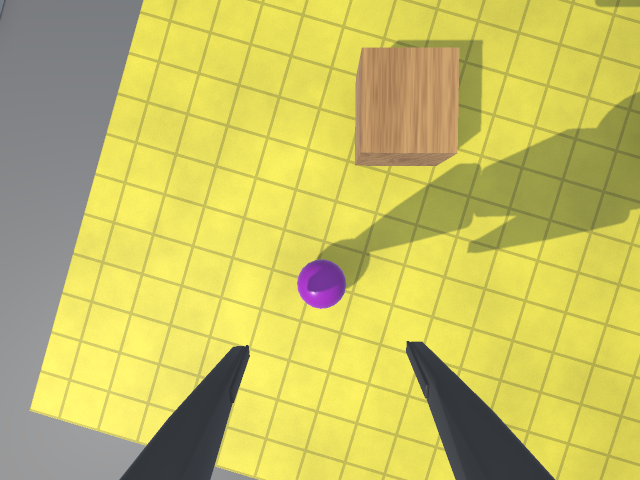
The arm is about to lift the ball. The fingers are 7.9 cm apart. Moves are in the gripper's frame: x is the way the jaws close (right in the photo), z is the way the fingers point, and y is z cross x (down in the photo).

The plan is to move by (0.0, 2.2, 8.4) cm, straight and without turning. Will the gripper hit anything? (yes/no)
yes

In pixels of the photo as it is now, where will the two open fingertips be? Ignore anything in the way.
(275, 309) and (377, 306)

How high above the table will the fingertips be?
-1.4 cm
